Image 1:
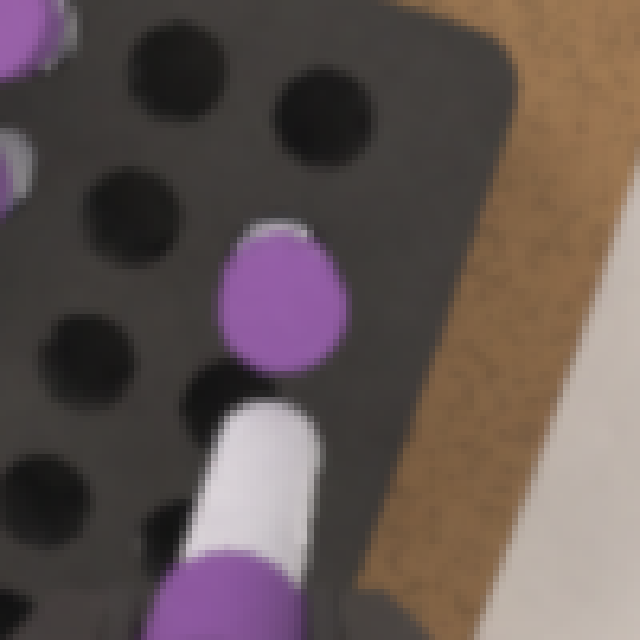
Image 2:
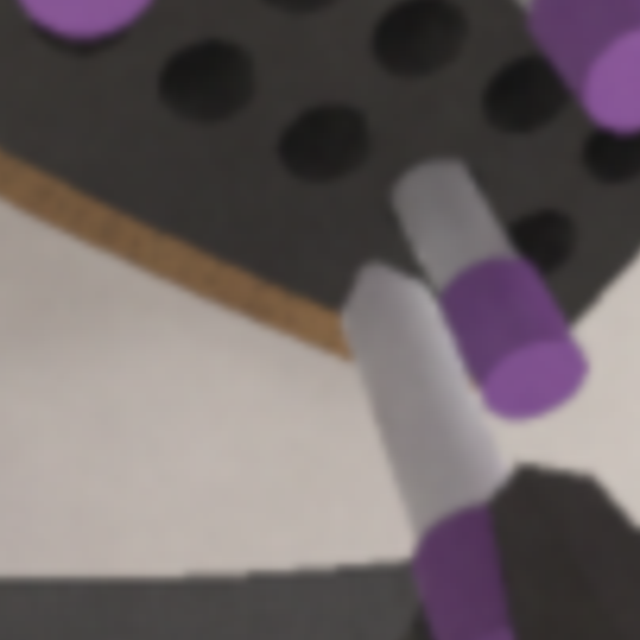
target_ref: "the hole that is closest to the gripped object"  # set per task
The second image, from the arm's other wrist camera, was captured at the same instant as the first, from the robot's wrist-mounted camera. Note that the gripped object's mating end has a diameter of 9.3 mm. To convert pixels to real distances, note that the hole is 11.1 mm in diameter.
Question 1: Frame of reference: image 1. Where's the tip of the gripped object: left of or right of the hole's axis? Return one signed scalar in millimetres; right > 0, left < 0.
4.5
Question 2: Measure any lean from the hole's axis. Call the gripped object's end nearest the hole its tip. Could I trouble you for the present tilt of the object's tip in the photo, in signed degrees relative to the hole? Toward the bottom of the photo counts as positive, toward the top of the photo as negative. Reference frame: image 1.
-6.5°
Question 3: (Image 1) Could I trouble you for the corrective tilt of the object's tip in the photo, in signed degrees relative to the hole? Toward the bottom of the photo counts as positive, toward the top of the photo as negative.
+6.5°
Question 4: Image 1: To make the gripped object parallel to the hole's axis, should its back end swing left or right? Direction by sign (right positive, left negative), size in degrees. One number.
4.5
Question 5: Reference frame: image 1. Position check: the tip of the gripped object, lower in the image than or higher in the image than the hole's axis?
higher
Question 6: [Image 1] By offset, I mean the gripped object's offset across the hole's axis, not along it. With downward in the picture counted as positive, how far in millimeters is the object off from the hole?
-2.3 mm
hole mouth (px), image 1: (230, 408)
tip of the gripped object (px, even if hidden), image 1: (273, 421)
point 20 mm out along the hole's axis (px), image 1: (228, 448)
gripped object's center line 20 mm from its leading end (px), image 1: (258, 493)
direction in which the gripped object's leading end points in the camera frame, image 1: [0.10, -0.16, 0.98]
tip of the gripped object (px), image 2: (373, 272)
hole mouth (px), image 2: (326, 143)
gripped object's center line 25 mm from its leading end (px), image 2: (424, 408)
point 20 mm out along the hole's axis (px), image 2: (373, 248)
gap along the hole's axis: 18.1 mm
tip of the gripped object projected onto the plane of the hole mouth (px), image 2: (330, 178)
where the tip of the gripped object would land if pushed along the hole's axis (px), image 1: (272, 387)
